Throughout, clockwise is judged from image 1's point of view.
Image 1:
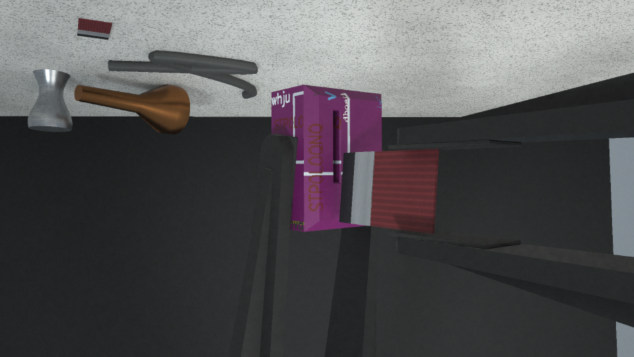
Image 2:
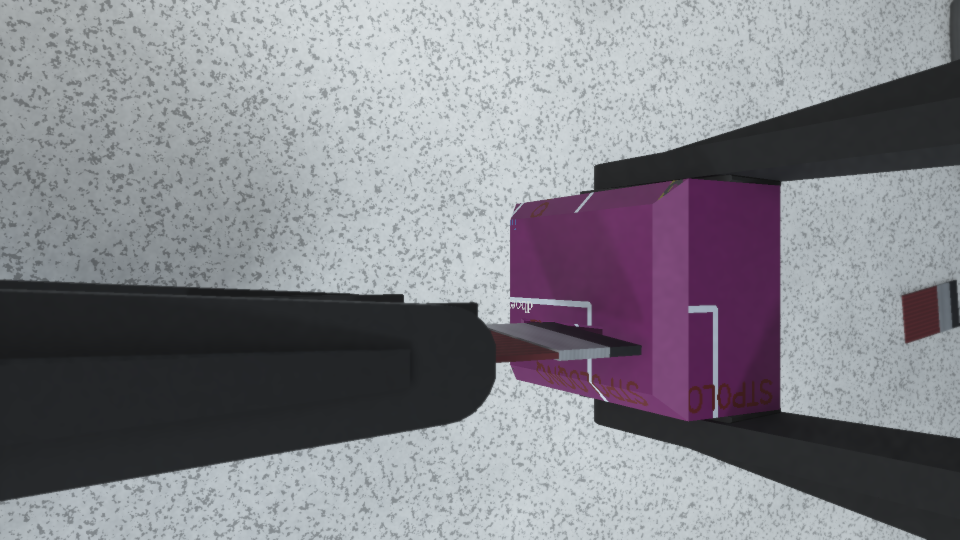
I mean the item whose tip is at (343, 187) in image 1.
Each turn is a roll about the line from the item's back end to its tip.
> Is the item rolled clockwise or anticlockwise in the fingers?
Clockwise
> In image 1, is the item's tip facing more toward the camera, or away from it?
Away
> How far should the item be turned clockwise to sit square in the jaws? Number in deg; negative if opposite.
-4
